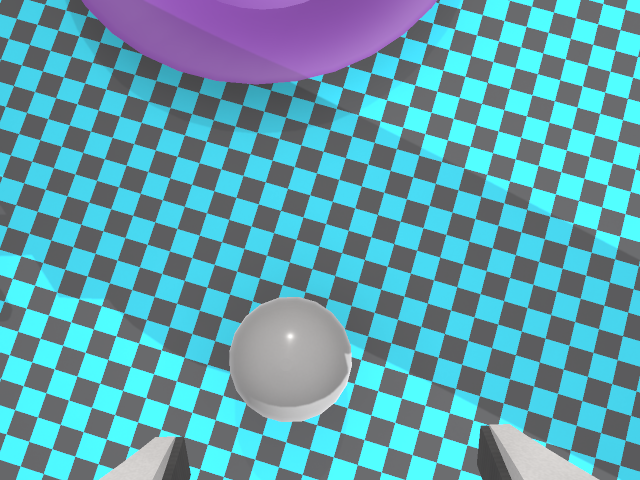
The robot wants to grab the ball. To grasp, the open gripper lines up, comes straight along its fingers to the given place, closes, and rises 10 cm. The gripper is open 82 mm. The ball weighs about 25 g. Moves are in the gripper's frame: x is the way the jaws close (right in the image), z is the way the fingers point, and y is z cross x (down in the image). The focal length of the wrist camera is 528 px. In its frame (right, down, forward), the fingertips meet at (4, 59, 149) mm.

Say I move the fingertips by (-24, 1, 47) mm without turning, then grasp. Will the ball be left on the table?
No.

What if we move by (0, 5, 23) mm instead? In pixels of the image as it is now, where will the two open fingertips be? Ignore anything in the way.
(205, 412) and (456, 403)

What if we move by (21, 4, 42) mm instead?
(273, 372) and (502, 363)

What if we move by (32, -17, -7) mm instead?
(298, 421) and (618, 409)
